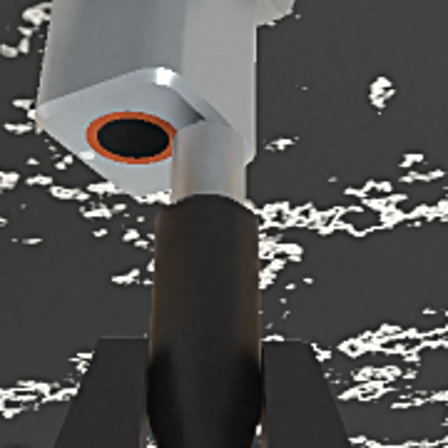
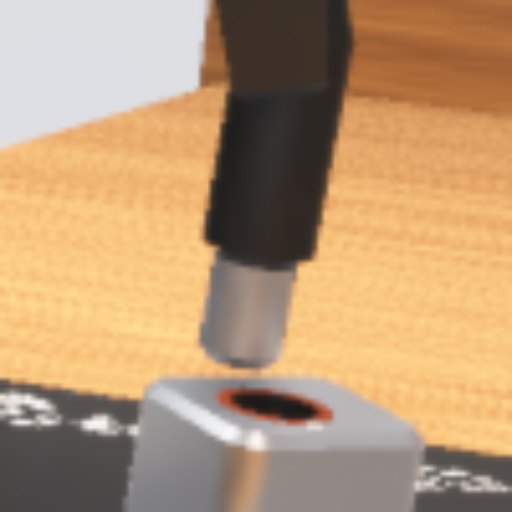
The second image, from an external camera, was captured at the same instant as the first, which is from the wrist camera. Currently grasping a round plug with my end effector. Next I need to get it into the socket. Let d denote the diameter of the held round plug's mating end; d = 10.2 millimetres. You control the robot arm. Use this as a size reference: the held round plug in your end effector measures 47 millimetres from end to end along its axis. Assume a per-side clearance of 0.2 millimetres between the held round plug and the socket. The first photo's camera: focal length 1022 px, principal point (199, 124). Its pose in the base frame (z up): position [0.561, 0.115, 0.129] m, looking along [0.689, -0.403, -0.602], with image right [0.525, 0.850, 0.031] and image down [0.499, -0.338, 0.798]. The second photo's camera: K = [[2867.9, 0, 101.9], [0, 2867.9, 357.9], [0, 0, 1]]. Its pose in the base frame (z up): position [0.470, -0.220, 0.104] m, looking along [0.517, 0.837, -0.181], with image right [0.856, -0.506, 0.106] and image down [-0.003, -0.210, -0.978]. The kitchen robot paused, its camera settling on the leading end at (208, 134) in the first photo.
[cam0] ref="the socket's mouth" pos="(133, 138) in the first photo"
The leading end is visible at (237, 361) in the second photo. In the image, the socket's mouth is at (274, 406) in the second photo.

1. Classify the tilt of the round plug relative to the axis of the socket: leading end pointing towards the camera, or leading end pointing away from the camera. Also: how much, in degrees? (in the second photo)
Towards, 1.3 degrees
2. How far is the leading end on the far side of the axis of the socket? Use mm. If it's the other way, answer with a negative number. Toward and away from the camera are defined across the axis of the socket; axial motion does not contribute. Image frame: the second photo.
10.6
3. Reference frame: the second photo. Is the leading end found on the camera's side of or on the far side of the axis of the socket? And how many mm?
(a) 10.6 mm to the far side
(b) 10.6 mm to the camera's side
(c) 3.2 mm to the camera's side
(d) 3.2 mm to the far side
a
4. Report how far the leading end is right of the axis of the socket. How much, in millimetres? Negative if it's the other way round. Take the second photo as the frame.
-5.2
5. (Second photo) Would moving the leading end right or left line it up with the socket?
Right
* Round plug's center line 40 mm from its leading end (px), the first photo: (204, 417)
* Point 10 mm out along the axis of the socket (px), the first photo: (127, 198)
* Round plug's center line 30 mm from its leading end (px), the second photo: (281, 115)
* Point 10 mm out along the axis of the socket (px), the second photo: (289, 323)
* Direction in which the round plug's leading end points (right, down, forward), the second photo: [-0.16, 0.96, 0.23]
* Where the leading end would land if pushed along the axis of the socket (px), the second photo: (235, 376)
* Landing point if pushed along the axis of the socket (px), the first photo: (208, 123)
